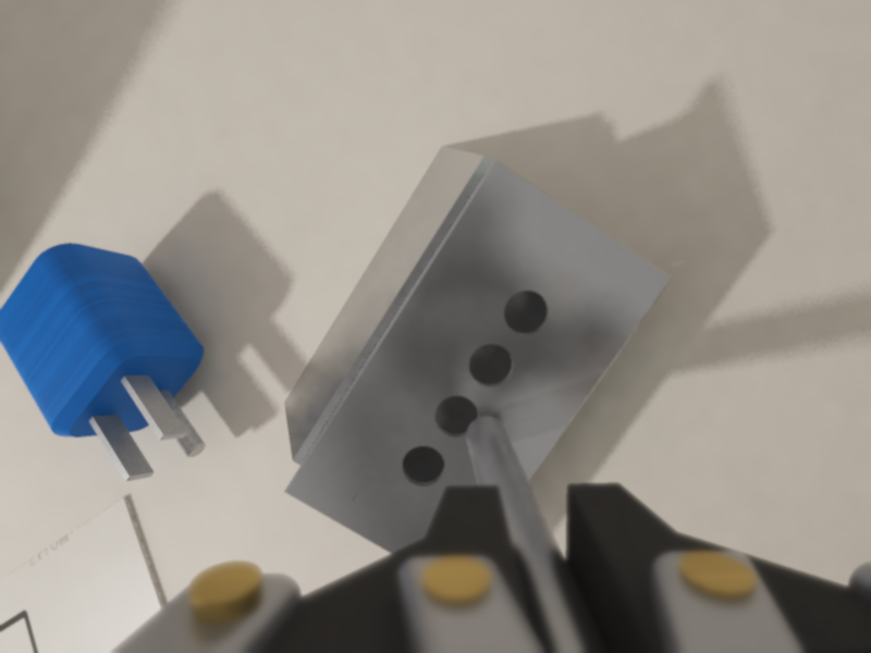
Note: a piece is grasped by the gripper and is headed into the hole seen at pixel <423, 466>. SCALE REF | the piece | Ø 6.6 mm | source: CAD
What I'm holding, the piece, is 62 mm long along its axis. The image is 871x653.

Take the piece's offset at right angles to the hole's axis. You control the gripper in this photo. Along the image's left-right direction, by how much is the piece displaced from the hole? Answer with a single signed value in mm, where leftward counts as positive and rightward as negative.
-11 mm
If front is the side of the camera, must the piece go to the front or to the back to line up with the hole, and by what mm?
To the back, 5 mm.
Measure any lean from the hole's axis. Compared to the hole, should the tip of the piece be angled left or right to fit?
Right.
